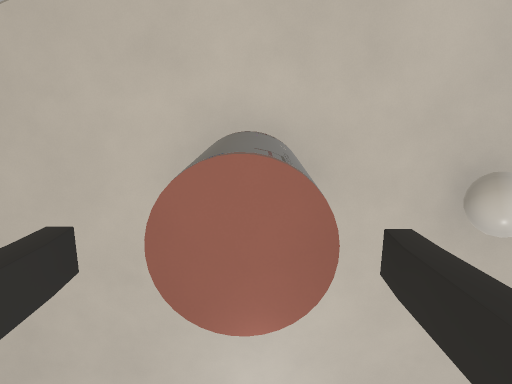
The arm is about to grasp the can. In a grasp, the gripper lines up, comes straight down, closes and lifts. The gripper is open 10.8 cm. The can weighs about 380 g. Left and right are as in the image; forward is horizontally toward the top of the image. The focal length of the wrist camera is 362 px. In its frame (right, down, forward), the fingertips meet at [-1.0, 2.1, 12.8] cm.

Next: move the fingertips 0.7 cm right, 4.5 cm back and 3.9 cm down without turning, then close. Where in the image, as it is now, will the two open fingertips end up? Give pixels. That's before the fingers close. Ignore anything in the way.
[140, 304] and [361, 306]

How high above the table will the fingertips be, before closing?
8.0 cm

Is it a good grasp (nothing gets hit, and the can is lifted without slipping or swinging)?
No

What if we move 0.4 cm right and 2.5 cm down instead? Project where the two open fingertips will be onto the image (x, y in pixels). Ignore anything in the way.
[115, 226] and [371, 228]

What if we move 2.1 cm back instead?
[83, 302] and [377, 305]

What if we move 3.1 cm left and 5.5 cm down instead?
[69, 207] and [284, 208]
